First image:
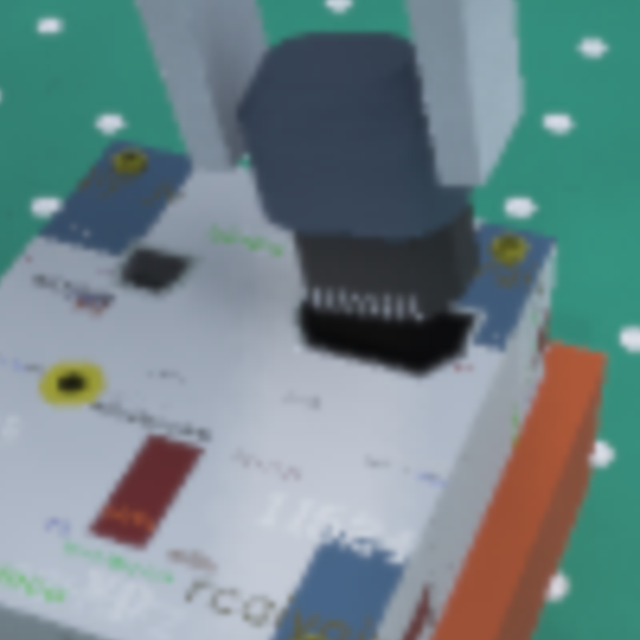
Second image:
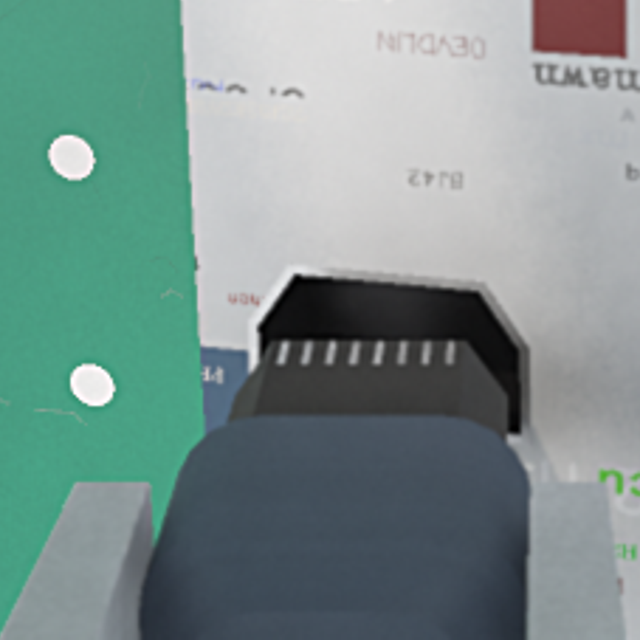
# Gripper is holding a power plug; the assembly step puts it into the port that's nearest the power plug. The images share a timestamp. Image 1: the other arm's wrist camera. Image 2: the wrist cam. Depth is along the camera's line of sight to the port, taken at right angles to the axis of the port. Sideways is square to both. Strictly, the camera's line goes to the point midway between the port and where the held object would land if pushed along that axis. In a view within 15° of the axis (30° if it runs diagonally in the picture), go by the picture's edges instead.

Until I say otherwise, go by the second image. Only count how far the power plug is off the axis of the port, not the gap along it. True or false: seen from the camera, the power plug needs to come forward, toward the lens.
True
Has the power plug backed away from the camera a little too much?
Yes
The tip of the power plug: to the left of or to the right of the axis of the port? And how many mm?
Right, 1 mm
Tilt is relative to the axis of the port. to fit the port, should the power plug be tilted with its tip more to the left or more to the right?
right
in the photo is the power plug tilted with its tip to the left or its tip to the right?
left
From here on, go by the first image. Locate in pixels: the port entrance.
(380, 327)
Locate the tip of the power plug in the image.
(385, 286)
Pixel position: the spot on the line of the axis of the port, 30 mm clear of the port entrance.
(380, 146)
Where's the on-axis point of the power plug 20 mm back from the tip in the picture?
(358, 161)
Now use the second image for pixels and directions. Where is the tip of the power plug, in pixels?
(371, 408)
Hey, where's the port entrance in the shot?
(387, 352)
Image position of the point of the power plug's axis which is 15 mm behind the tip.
(354, 511)
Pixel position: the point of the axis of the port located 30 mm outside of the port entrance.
(276, 556)
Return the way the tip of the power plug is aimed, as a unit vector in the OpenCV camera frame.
[0.00, -0.28, 0.96]
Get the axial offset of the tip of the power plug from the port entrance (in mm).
5 mm
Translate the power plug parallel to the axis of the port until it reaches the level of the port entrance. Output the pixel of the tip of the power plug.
(388, 376)
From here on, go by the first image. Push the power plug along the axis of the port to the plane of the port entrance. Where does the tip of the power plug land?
(385, 316)
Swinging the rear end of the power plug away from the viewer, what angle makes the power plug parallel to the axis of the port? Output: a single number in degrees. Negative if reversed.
-4
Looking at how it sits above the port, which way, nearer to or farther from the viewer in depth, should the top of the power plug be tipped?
Toward the viewer
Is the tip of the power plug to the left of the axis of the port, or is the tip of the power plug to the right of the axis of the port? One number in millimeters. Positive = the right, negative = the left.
1
